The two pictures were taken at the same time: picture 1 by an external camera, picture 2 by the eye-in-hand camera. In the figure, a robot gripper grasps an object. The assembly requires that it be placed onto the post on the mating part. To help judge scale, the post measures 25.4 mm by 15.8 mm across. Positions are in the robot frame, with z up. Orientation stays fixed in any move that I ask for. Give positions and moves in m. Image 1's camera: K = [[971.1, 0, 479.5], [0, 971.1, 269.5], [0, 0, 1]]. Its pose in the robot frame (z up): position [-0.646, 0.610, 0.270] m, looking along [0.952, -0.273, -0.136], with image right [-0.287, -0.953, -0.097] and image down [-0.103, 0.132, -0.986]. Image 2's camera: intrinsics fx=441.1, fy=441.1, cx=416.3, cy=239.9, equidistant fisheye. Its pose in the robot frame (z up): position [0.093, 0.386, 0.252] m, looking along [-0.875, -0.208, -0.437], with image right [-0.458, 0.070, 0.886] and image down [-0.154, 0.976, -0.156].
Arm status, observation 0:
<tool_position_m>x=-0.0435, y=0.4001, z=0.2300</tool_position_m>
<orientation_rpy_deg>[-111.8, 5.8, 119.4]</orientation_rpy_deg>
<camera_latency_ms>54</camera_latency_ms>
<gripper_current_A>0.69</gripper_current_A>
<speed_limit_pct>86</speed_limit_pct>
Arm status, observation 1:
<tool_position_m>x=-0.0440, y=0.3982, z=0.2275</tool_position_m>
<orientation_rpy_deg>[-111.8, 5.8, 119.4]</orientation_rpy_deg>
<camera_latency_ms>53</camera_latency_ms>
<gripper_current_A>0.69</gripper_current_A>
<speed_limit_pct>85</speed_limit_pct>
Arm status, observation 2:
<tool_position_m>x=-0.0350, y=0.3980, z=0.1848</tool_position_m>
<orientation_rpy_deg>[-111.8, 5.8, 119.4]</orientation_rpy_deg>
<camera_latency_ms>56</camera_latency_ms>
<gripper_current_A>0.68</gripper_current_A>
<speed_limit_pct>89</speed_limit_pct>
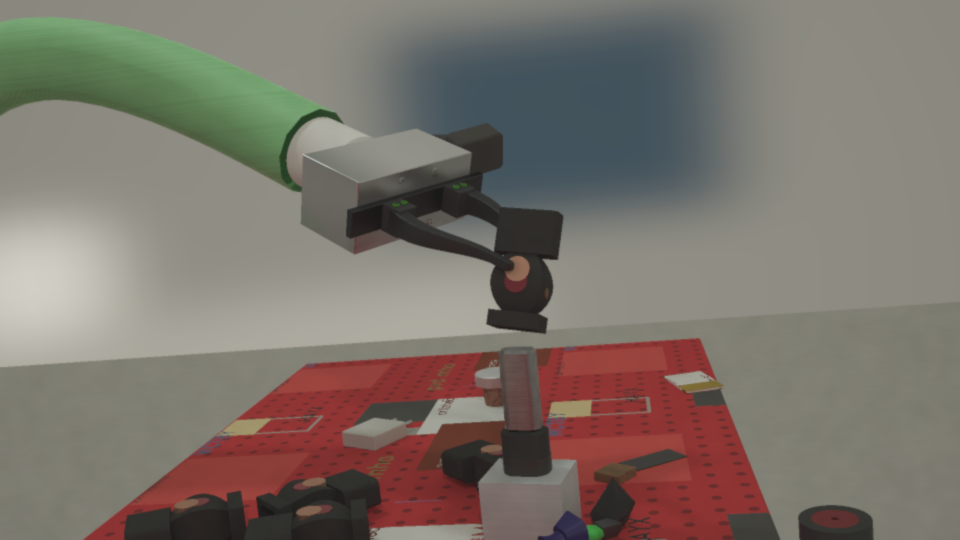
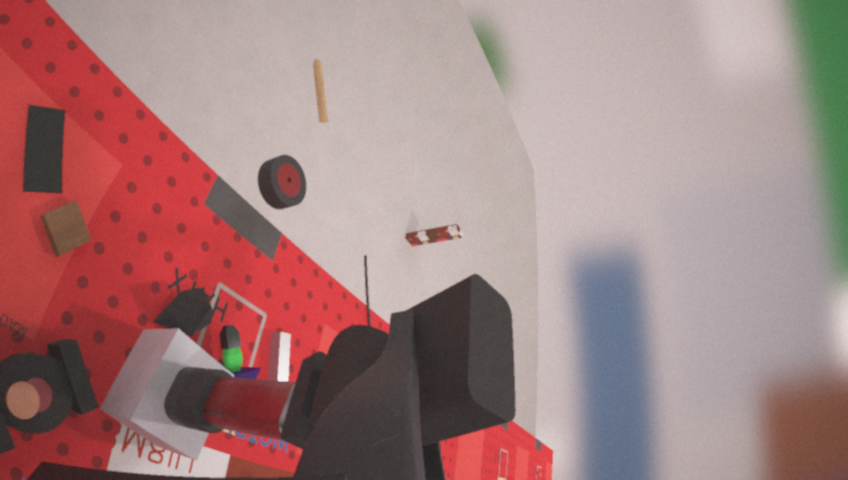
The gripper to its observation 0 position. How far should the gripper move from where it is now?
x=-0.0085, y=0.0021, z=0.0452
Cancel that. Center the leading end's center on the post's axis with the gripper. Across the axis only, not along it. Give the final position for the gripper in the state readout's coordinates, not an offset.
x=-0.0382, y=0.4000, z=0.1848
